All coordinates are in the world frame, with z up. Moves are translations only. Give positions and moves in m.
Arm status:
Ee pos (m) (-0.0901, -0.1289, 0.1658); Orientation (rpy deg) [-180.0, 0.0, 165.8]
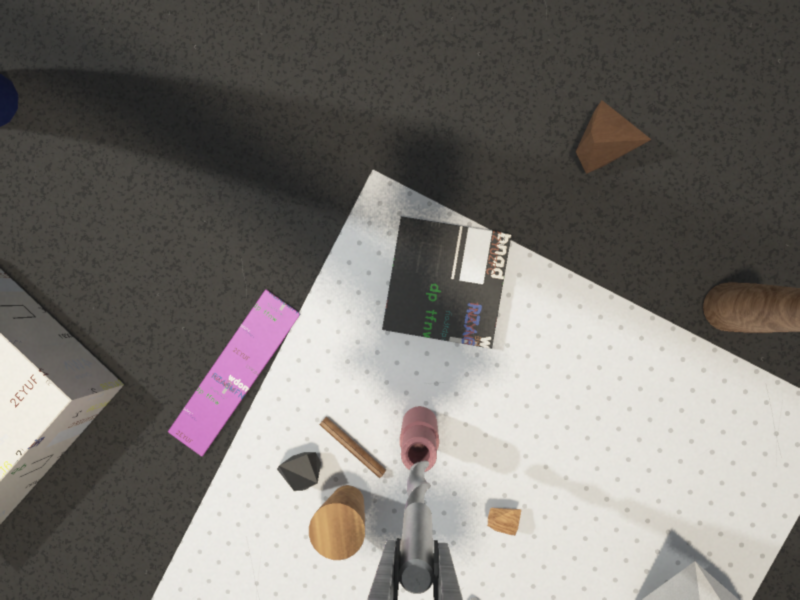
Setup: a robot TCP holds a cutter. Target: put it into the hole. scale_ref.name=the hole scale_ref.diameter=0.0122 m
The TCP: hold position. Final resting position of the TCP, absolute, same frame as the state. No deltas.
(-0.0901, -0.1289, 0.1658)
